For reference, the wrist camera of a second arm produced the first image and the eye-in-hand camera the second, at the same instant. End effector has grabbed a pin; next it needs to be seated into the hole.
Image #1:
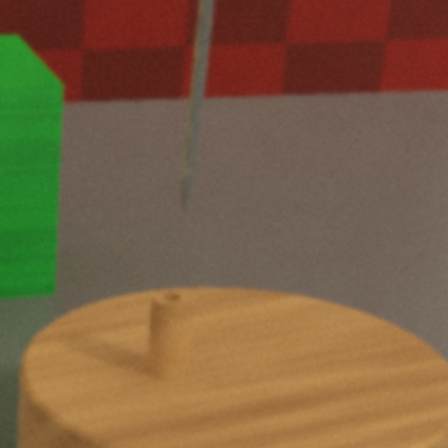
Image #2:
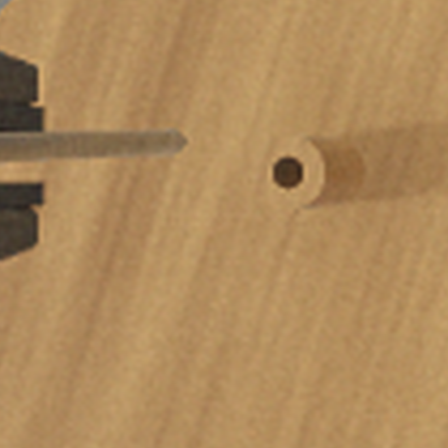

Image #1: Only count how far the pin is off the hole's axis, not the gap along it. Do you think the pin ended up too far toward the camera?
Yes

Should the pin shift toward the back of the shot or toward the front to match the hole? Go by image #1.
Toward the back

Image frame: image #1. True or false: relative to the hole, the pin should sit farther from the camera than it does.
True

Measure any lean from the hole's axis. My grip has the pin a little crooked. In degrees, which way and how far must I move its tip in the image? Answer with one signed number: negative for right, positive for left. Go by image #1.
-2°

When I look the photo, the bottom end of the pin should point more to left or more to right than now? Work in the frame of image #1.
right

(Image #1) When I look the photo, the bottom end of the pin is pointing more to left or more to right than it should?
left

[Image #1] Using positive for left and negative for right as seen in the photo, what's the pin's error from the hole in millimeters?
-1.0 mm
